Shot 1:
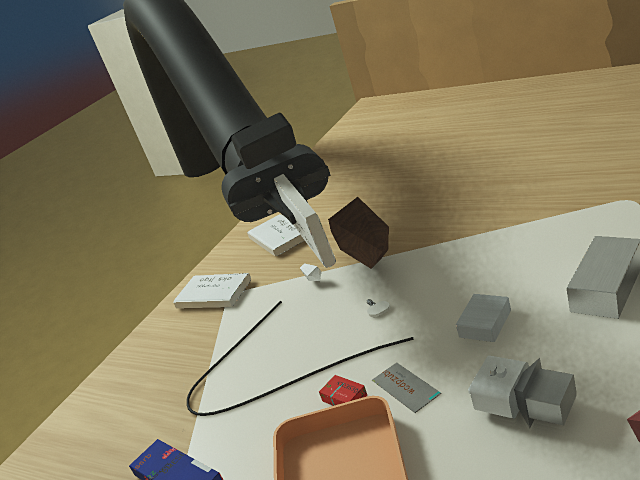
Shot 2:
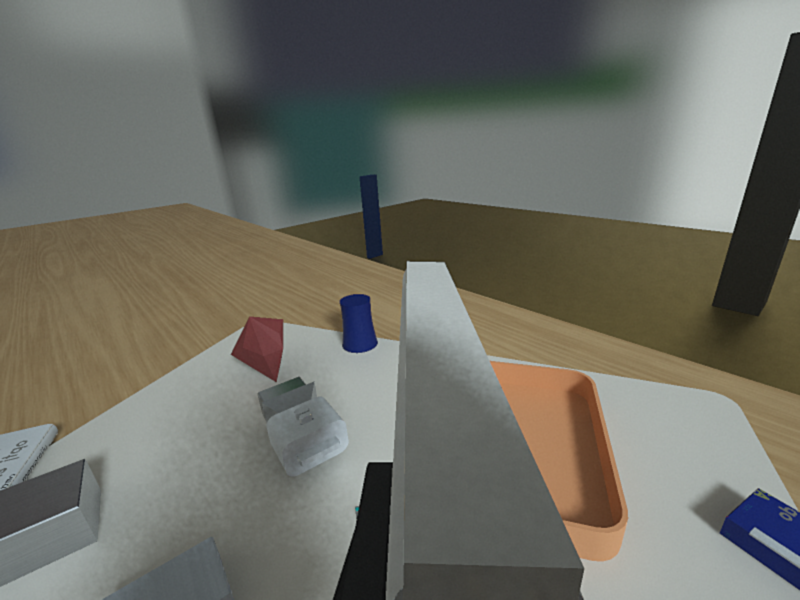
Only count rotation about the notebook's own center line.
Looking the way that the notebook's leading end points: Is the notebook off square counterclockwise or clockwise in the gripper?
Clockwise
